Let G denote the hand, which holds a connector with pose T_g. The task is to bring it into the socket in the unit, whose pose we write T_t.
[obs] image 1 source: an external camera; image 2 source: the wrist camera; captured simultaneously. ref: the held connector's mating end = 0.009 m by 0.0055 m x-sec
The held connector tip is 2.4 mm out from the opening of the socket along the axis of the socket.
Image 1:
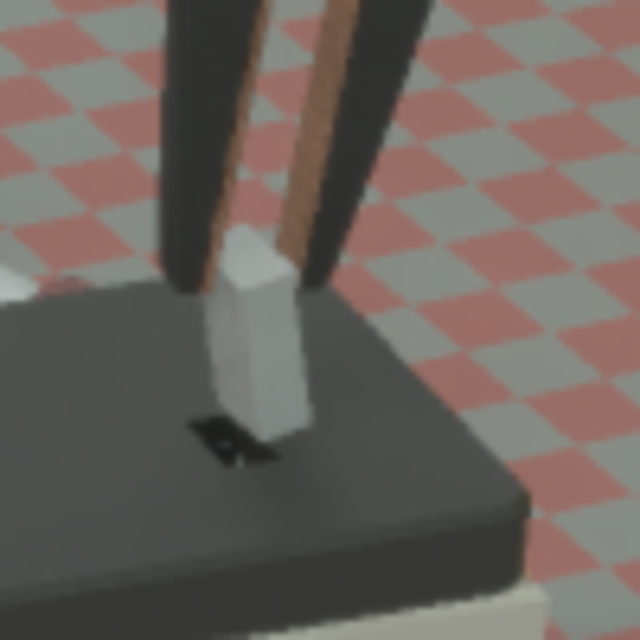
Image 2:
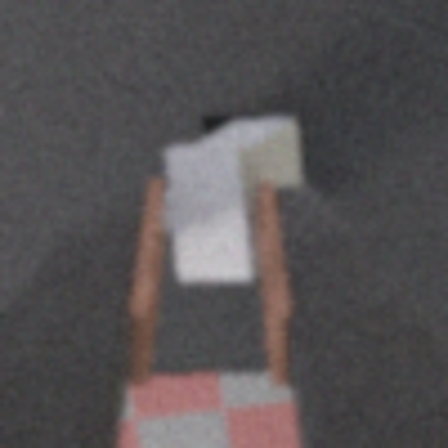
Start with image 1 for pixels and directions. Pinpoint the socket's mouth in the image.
[232, 440]
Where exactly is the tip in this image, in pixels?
[264, 414]
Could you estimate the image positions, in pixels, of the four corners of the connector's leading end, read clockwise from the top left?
[217, 402], [268, 384], [311, 426], [260, 445]
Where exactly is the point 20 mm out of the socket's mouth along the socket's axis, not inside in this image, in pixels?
[247, 264]
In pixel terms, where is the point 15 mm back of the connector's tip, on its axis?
[247, 287]
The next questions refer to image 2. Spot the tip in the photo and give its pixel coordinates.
[271, 168]
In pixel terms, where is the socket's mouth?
[238, 165]
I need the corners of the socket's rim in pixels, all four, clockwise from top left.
[202, 115], [266, 112], [274, 214], [209, 217]
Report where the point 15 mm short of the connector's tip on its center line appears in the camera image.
[221, 205]
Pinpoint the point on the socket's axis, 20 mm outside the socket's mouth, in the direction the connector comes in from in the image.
[213, 218]
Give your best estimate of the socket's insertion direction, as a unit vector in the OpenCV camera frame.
[0.13, -0.09, 0.99]
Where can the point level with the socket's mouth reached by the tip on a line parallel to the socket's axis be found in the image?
[273, 163]
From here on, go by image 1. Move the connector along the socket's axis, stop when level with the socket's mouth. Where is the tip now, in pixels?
[262, 435]
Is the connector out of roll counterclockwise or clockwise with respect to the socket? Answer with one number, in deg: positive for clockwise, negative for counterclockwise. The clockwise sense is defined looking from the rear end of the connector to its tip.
-2
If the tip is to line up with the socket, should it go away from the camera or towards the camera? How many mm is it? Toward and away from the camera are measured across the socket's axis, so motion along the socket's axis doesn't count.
Towards, 1.6 mm
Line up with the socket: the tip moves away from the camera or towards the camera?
Towards
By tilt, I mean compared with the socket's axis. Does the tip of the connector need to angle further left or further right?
Further left
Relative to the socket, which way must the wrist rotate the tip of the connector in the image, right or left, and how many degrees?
Left, 10 degrees
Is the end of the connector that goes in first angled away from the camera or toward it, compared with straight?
away
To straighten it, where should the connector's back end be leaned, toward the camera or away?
It should be leaned away from the camera.
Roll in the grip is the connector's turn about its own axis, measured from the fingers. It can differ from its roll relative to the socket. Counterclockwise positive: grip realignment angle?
-6°
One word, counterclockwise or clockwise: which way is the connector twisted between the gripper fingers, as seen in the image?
counterclockwise
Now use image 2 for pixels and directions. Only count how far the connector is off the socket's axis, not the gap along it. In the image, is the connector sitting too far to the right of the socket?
Yes
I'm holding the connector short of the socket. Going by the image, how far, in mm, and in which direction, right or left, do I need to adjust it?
3.2 mm, left
